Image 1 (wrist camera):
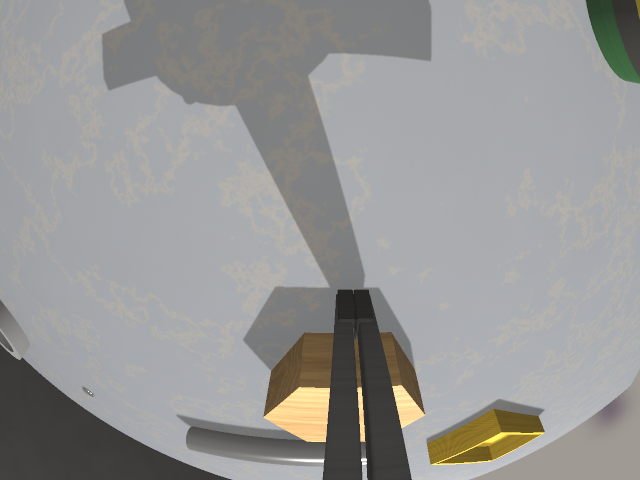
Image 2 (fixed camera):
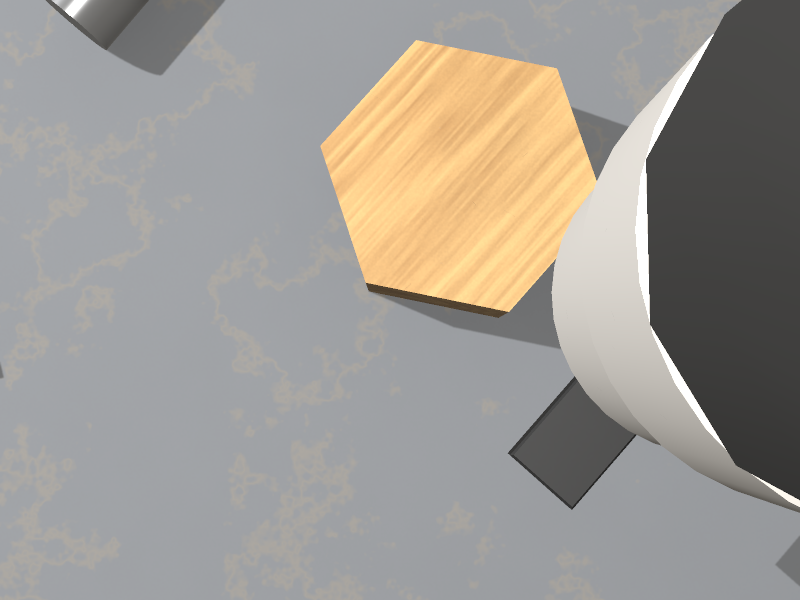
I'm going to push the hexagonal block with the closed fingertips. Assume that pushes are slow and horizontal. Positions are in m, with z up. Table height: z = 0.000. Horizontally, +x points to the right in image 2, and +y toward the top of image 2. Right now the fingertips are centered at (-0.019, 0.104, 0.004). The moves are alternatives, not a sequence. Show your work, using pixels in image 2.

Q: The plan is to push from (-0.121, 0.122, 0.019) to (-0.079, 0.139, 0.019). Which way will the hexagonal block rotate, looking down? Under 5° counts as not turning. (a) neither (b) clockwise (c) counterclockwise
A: Center of mass: (458, 184)
Path: (271, 256) to (415, 200)
The line of the push goes through the center of mass.
That leaves almost no lever to turn it.
Answer: a

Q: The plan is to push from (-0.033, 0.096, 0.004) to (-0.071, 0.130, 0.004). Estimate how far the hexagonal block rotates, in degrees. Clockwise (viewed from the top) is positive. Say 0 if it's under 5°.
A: Center of mass: (458, 184)
Path: (563, 346) to (440, 238)
Looking along the push, its line passes 0.015 m left of the center of mass.
Pushing on the left turns it clockwise.
Answer: 16

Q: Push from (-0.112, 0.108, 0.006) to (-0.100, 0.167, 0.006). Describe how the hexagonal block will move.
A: Center of mass: (458, 184)
Path: (308, 305) to (347, 120)
Looking along the push, its line passes 0.038 m left of the center of mass.
Pushing on the left turns it clockwise.
Answer: It slides, and turns clockwise by about 20° (seen from above).

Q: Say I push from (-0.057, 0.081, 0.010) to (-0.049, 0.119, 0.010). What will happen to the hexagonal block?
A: Center of mass: (458, 184)
Path: (486, 396) to (511, 271)
Looking along the push, its line passes 0.021 m right of the center of mass.
Pushing on the right turns it counterclockwise.
Answer: It slides, and turns counterclockwise by about 15° (seen from above).

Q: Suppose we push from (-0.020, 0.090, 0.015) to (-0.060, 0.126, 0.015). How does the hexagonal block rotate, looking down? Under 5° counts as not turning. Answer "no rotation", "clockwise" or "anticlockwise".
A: Center of mass: (458, 184)
Path: (612, 364) to (477, 245)
Looking along the push, its line passes 0.010 m left of the center of mass.
Pushing on the left turns it clockwise.
Answer: clockwise

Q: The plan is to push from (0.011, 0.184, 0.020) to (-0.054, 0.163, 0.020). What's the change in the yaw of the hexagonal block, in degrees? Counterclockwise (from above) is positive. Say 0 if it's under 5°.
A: Center of mass: (458, 184)
Path: (714, 51) to (499, 122)
Looking along the push, its line passes 0.013 m right of the center of mass.
Pushing on the right turns it counterclockwise.
Answer: 15

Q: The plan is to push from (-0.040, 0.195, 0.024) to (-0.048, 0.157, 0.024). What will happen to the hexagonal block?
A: Center of mass: (458, 184)
Path: (543, 11) to (518, 137)
Looking along the push, its line passes 0.014 m left of the center of mass.
Pushing on the left turns it clockwise.
Answer: It slides, and turns clockwise by about 15° (seen from above).

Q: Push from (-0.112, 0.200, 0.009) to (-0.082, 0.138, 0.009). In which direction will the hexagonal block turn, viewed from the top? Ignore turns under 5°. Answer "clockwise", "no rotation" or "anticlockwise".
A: Center of mass: (458, 184)
Path: (309, 13) to (404, 208)
Looking along the push, its line passes 0.018 m right of the center of mass.
Pushing on the right turns it counterclockwise.
Answer: anticlockwise
